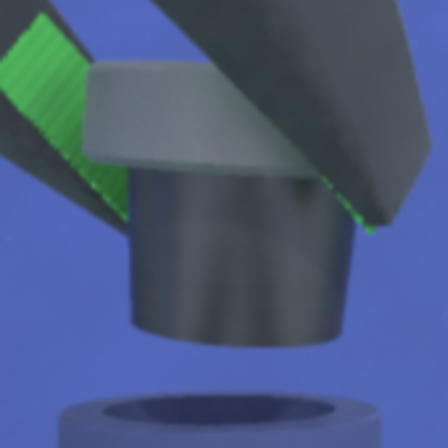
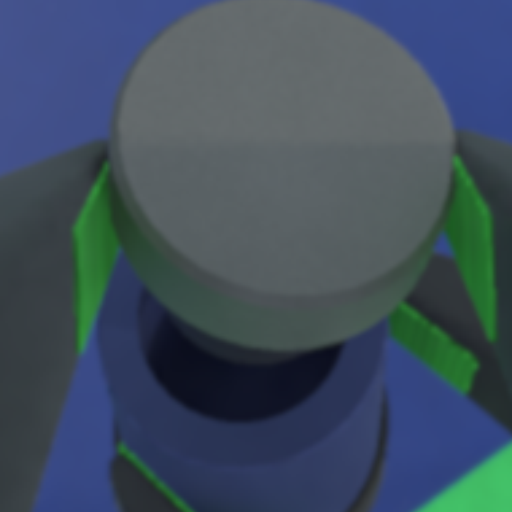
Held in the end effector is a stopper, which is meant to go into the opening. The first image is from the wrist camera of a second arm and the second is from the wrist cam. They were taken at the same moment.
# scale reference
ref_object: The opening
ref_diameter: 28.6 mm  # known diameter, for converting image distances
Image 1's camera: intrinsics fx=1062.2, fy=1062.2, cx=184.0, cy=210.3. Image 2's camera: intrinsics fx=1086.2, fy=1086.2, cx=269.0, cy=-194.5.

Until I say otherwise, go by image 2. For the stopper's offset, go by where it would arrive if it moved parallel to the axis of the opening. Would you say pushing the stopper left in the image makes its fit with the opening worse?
No
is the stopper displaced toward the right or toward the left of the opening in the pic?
toward the right
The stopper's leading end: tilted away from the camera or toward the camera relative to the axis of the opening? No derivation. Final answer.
away
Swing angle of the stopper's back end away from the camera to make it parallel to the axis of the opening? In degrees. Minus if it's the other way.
3
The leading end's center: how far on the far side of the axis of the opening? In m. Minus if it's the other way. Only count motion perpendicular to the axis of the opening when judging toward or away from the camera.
0.0014
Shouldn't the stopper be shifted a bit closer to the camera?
Yes
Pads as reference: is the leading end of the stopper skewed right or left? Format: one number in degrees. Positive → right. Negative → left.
-9
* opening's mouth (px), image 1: [218, 408]
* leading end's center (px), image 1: [235, 324]
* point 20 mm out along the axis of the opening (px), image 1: [215, 245]
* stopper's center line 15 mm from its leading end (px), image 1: [242, 203]
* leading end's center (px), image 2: [252, 259]
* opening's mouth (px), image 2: [242, 309]
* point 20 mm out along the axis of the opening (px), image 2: [236, 231]
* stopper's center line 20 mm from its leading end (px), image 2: [273, 179]
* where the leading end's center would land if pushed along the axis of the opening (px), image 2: [255, 298]
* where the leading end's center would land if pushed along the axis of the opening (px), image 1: [237, 408]
